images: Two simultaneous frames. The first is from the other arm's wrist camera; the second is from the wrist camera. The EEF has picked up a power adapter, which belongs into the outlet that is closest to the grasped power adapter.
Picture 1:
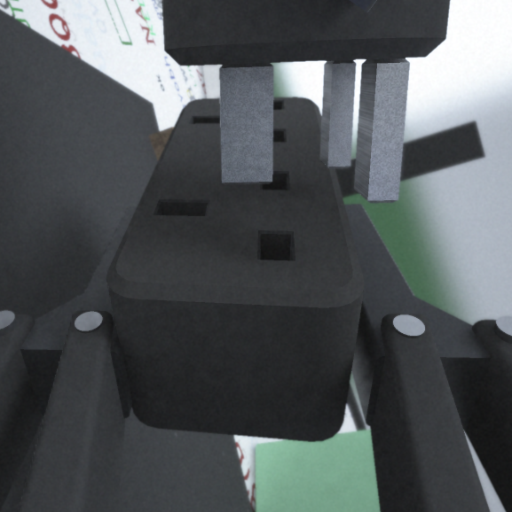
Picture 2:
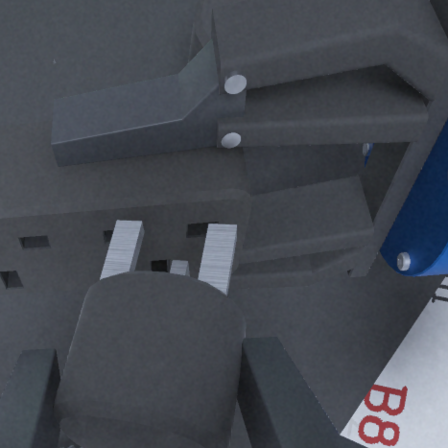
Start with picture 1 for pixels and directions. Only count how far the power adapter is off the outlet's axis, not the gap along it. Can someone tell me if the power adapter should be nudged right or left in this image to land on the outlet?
It should be nudged left.
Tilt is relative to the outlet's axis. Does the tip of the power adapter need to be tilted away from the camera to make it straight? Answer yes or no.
yes
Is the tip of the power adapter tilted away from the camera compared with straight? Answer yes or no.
no
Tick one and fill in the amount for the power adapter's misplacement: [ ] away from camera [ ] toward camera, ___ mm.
Toward camera, 4.7 mm
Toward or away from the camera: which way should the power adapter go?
Away from the camera
